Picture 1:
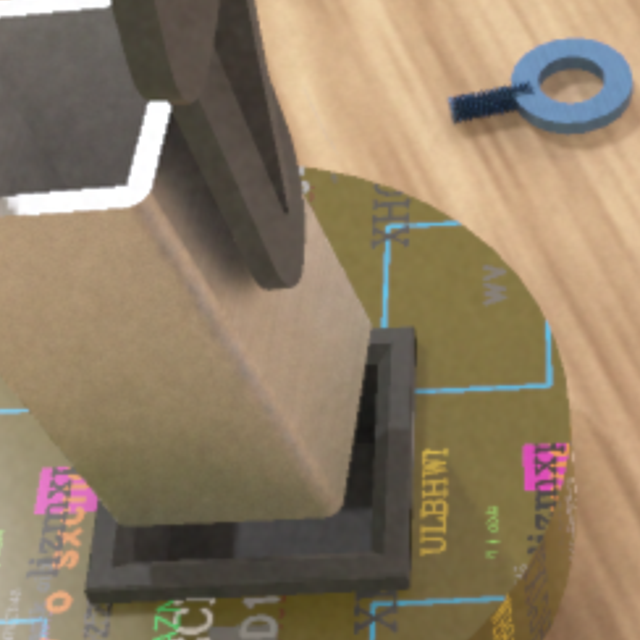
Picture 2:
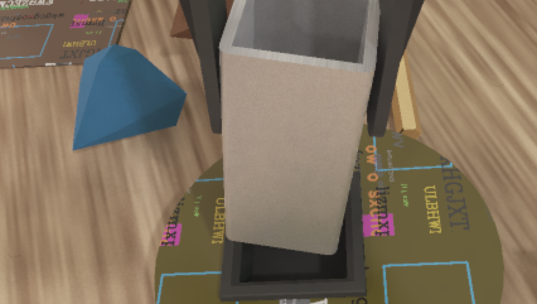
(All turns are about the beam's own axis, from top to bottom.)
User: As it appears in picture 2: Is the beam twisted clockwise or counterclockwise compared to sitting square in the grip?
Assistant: Clockwise
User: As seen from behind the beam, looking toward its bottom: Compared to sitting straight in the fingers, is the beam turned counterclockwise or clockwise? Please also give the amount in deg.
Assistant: 6.7° clockwise
